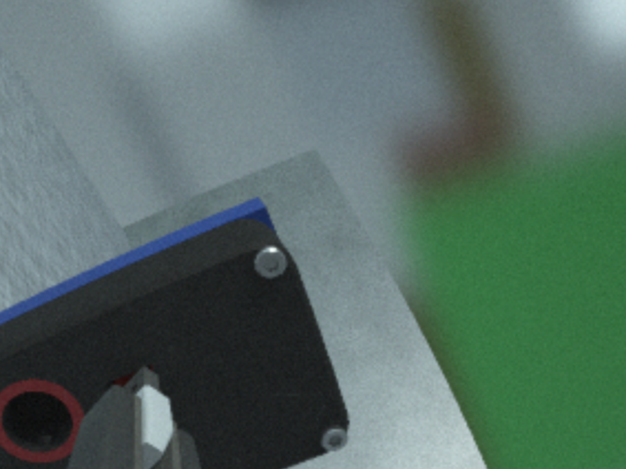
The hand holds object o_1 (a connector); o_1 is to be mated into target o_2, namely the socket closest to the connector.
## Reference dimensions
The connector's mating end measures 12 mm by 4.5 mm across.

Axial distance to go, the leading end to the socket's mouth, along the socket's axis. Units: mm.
2.3 mm

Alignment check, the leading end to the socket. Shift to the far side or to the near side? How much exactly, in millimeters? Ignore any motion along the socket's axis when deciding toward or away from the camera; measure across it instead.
Near side, 0.2 mm

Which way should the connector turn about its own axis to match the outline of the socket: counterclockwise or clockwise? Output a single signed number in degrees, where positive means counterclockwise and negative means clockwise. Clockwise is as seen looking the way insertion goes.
-26

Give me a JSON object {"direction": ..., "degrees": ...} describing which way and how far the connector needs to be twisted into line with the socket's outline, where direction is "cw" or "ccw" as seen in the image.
{"direction": "cw", "degrees": 26}

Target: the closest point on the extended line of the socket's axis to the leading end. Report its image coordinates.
(131, 387)

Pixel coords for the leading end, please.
(134, 388)

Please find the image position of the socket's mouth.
(131, 383)

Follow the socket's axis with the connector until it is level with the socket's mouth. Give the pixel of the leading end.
(134, 383)

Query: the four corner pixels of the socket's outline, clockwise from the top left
(103, 384), (151, 364), (159, 381), (112, 400)

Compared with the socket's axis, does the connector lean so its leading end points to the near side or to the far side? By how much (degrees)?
Near side, 1 deg
